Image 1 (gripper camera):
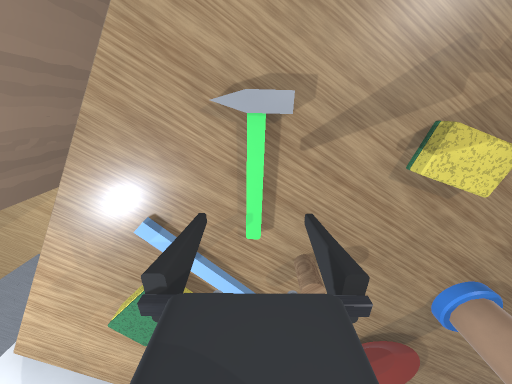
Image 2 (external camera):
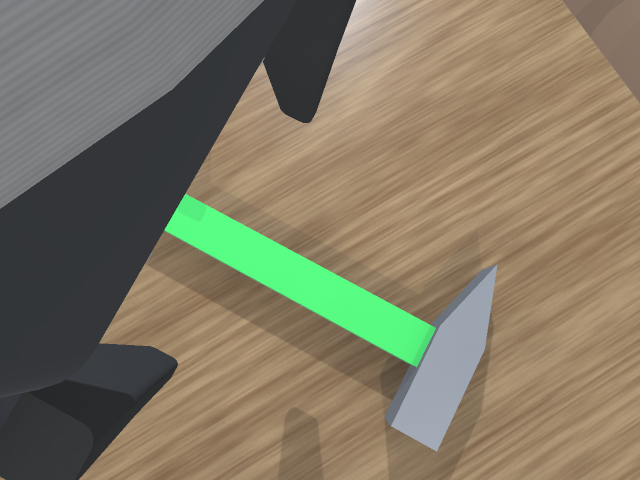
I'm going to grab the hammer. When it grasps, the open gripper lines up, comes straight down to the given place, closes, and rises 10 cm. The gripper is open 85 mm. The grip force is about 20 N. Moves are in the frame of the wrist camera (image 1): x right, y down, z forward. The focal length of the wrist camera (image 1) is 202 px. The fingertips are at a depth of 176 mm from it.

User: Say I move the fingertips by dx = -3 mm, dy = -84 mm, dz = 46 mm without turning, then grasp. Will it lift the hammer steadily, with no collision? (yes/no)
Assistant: yes
